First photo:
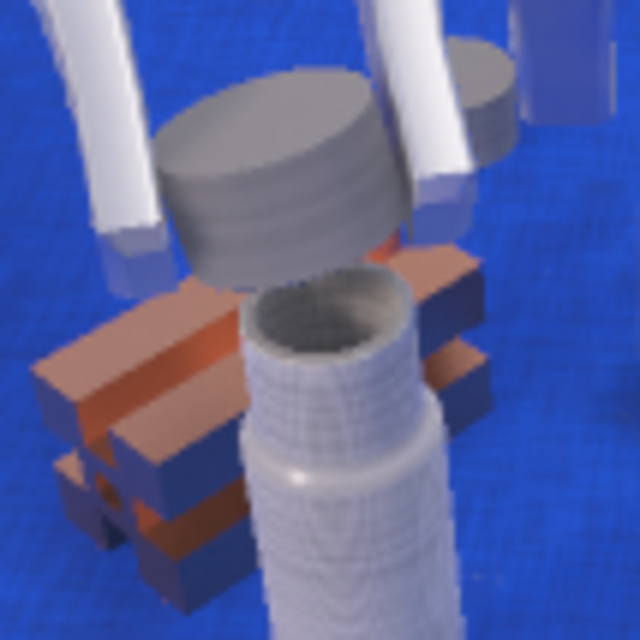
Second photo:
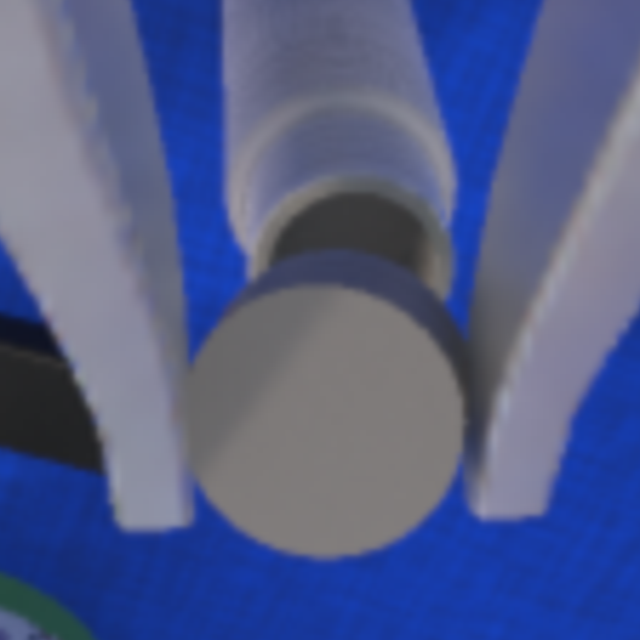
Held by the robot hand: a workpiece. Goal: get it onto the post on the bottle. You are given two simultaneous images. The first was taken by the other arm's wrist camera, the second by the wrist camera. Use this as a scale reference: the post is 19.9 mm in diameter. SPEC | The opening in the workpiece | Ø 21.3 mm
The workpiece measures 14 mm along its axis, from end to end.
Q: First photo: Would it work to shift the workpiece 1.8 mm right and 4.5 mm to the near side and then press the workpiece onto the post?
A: Not yet. That move goes the wrong way. Swing the workpiece's back end 10 degrees right and 12 degrees to the near side, pivoting on its leading end. Shift the workpiece 1.8 mm right and 4.5 mm to the far side. Then guide it straight on.
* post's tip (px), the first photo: (326,307)
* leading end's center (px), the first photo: (299,234)
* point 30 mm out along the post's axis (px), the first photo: (297,86)
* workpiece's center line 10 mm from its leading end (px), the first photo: (271,152)
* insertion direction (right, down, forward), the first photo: [0.01, 0.78, 0.63]
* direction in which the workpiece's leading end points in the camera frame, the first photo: [0.22, 0.85, 0.48]
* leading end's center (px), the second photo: (338,380)
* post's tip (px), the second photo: (352,270)
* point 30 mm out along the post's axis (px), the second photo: (374,425)
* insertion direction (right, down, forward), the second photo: [-0.03, -0.61, 0.79]
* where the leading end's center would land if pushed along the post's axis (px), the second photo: (330,311)
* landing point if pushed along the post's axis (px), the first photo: (313,334)
